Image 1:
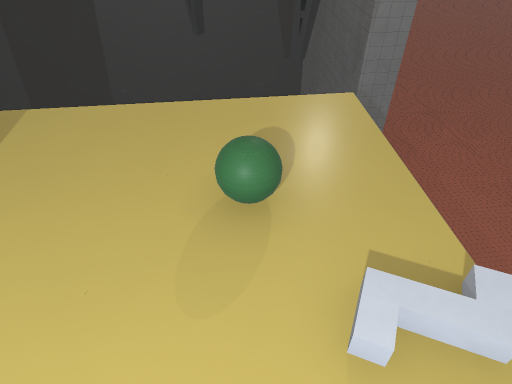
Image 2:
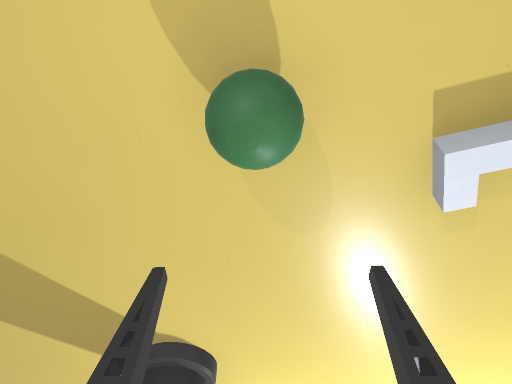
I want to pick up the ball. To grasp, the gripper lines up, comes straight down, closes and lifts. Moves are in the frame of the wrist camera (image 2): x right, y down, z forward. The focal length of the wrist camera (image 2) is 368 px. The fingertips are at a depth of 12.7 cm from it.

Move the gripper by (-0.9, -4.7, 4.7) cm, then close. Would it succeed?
No.

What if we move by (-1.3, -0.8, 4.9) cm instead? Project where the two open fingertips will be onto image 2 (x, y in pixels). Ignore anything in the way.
(164, 233) and (310, 232)

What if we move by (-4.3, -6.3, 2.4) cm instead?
(75, 106) and (245, 103)
